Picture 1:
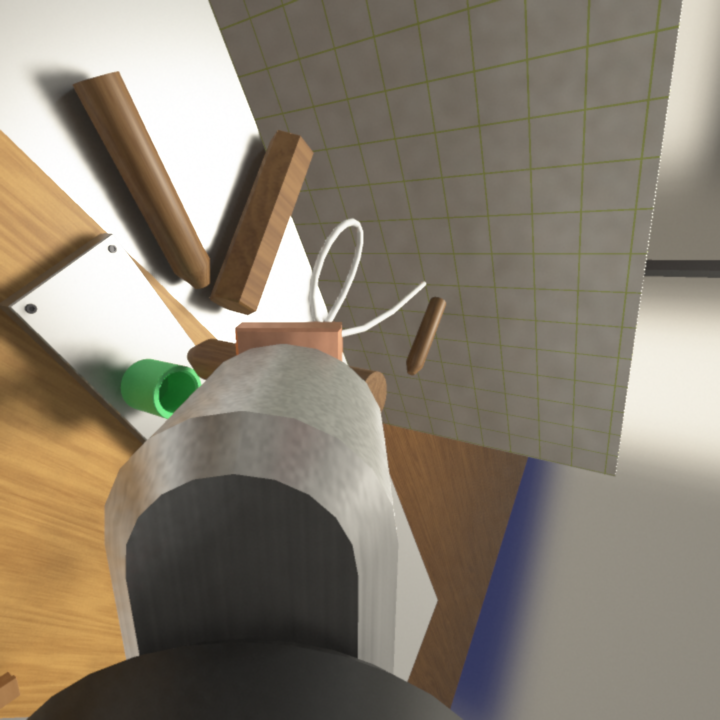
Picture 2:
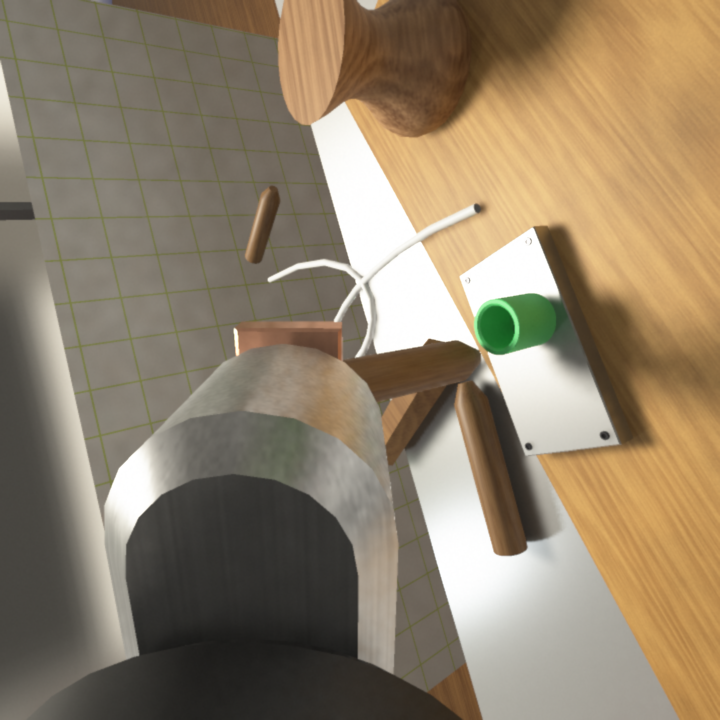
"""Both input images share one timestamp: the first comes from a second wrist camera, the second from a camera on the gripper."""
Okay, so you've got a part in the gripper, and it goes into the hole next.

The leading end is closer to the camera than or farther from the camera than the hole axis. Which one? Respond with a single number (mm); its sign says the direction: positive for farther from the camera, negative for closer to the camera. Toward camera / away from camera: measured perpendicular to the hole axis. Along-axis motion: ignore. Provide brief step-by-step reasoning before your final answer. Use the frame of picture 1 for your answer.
Picture 1: leading end at x=194, y=355, hole at x=179, y=392
Picture 2: leading end at x=474, y=356, hole at x=495, y=327
Let g be the gap along the axis, d the offset away from picture 1's camera, and s the offset downward in picture 1
s ≈ -20.2 mm
In picture 1 it looks 1.4 mm out along the axis: 0.61 g + 0.79 d + 0.05 s = 1.4
In picture 2 it looks 12.5 mm across the axis (down is positive): -0.73 d - 0.69 s = 12.5
Solving: g = 1.4 mm, d = 2.0 mm
Final answer: +2.0

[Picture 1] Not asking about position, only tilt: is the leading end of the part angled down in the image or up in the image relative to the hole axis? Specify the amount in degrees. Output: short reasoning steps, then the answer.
Leading end at x=194, y=355
10 mm back along its center line: x=207, y=358
If it were straight, that would be at x=207, y=357
The difference has a component of 0.7 px down in the image
At about 1.99 px/mm, that's 0.7 / 1.99 = 0.4 mm
Its tail end leans asin(0.4 / 10) = 2° that way, so its leading end points up in the image
Final answer: up, 2°

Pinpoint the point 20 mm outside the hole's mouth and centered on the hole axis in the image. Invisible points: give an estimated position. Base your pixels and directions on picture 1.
x=205, y=399

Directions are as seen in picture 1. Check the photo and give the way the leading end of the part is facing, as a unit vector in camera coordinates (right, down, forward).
[-0.84, -0.16, 0.52]

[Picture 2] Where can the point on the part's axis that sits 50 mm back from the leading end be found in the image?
x=398, y=373

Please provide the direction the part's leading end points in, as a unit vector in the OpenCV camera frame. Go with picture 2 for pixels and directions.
[0.83, -0.15, 0.53]

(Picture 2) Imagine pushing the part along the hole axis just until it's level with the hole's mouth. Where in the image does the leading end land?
x=476, y=356

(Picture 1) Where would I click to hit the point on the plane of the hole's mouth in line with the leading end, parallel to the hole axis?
x=192, y=355
